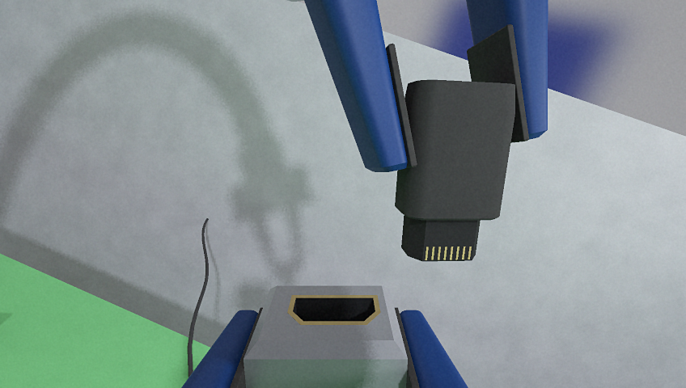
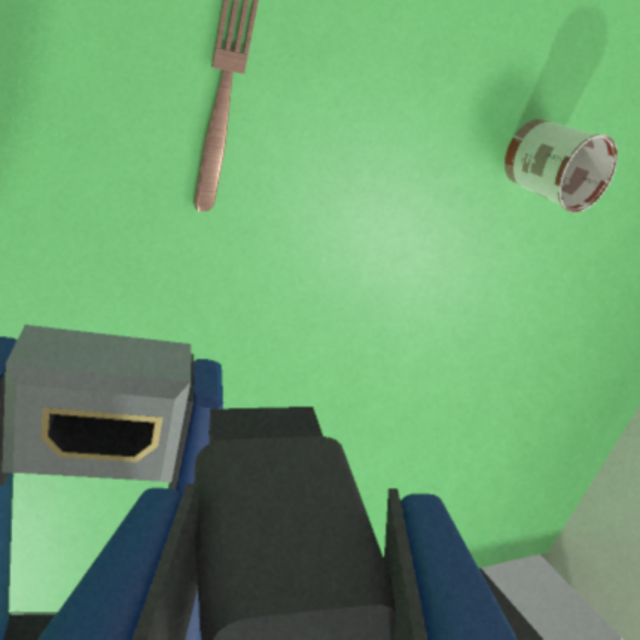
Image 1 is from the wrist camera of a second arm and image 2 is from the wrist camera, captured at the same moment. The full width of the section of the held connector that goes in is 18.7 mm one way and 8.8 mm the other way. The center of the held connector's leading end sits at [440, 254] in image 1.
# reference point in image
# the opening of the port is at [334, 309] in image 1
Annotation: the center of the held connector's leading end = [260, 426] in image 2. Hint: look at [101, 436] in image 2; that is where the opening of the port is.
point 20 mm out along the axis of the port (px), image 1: [333, 229]
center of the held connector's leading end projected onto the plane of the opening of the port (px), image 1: [437, 281]
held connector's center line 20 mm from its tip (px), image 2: [277, 508]
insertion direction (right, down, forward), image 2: [-0.16, -0.47, 0.87]
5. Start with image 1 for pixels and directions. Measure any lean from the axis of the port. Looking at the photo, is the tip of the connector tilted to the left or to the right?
To the left.
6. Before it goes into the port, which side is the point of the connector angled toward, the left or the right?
It's angled toward the left.
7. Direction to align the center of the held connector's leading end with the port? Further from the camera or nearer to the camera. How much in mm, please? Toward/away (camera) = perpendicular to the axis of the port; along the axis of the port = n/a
nearer, 17 mm
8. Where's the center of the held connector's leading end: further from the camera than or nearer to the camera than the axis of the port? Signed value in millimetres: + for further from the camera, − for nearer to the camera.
17
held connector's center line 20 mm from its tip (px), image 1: [448, 180]
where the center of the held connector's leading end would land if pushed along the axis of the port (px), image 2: [257, 398]
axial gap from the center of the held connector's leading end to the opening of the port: 8 mm
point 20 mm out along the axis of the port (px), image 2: [83, 519]
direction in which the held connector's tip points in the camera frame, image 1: [-0.04, 0.97, 0.23]
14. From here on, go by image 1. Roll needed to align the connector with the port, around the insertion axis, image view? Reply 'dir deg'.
cw 7
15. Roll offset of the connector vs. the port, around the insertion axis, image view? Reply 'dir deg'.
ccw 7
